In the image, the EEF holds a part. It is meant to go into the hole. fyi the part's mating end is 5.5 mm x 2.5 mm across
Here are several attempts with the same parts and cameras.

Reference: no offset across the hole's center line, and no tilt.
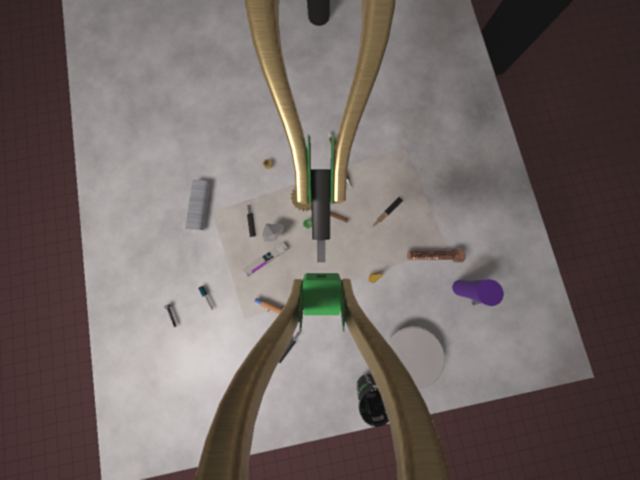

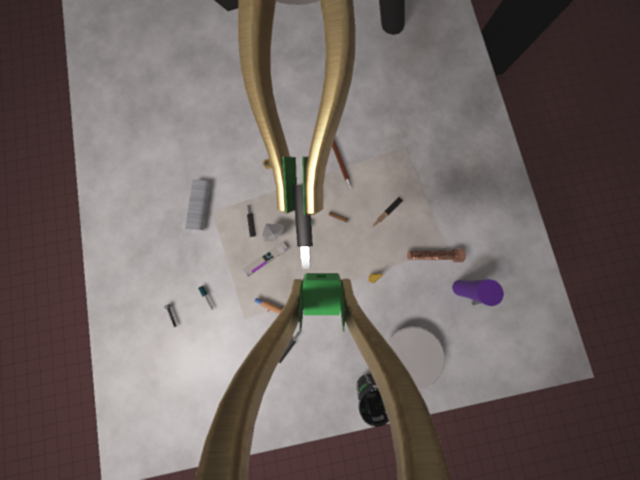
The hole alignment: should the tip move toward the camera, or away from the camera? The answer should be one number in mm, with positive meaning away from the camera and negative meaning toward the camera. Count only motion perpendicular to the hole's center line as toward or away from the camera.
-11
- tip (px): [306, 268]
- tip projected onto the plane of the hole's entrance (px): [306, 269]

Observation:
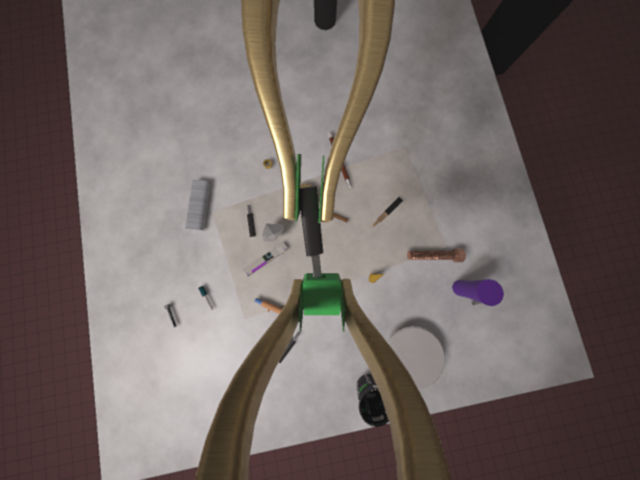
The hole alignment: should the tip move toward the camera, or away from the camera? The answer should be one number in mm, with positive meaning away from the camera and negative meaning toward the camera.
2
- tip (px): [317, 276]
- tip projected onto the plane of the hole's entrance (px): [317, 277]

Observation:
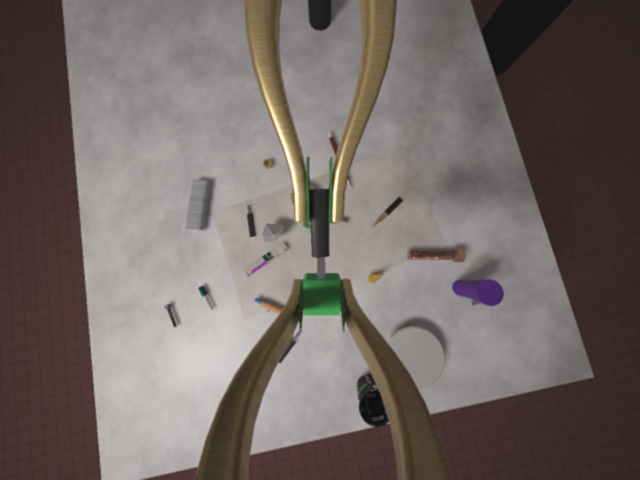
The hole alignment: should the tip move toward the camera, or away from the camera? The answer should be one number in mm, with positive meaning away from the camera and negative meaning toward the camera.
3
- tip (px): [321, 278]
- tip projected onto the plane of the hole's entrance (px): [321, 278]

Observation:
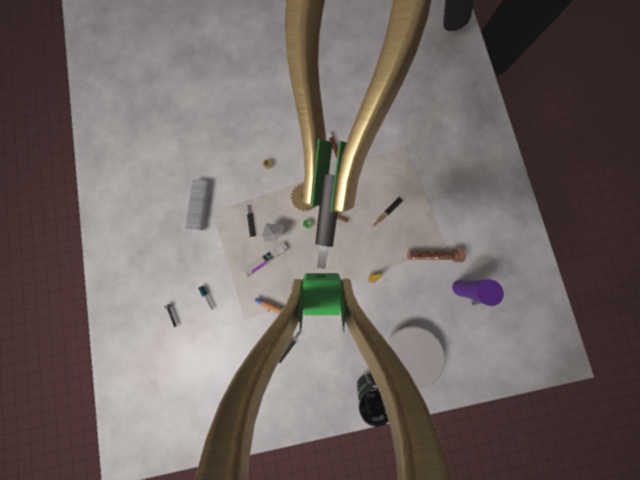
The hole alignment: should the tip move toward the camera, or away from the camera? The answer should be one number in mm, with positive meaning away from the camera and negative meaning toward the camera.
4
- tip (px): [321, 267]
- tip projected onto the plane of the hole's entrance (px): [321, 278]

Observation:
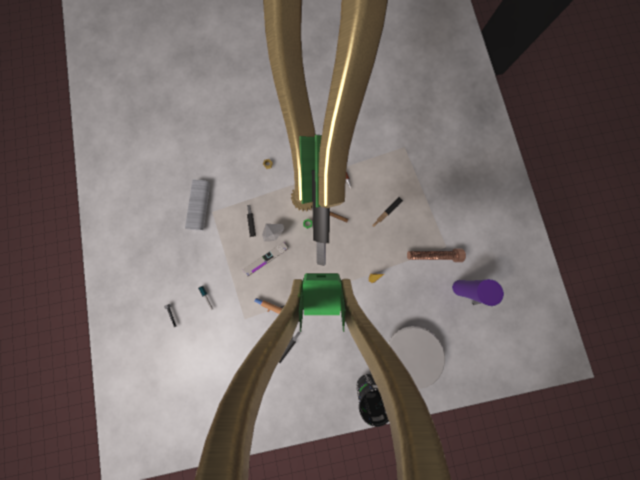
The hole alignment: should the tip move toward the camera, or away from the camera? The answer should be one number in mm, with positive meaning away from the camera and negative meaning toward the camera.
3
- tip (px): [321, 264]
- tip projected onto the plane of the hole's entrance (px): [321, 278]

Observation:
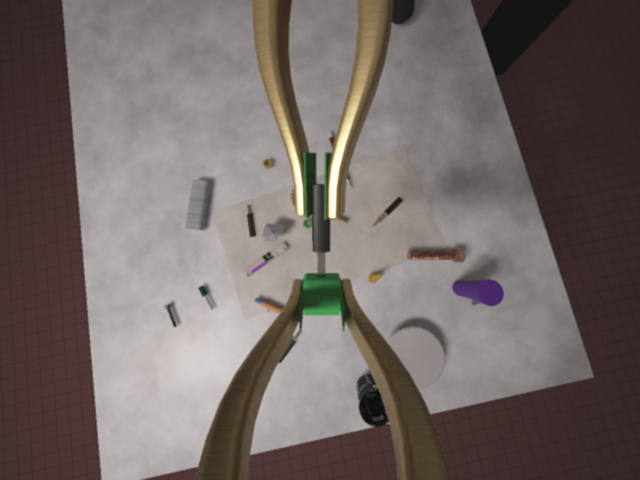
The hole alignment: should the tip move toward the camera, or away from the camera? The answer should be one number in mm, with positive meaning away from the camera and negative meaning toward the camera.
0
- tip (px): [321, 273]
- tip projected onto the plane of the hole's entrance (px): [321, 276]

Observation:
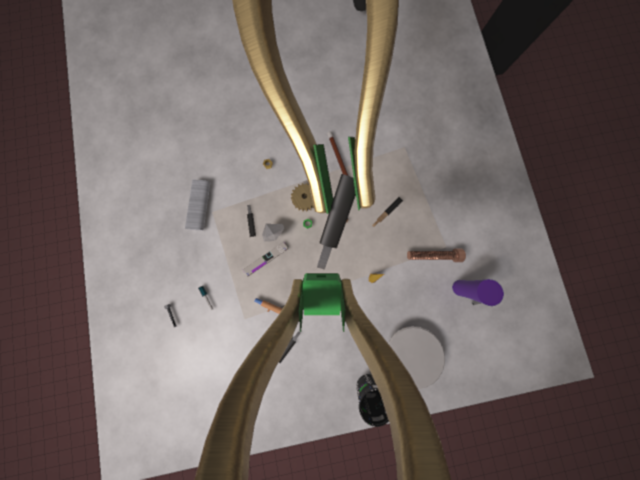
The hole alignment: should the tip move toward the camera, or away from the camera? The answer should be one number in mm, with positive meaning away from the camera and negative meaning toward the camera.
6
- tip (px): [320, 267]
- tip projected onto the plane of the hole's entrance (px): [320, 280]
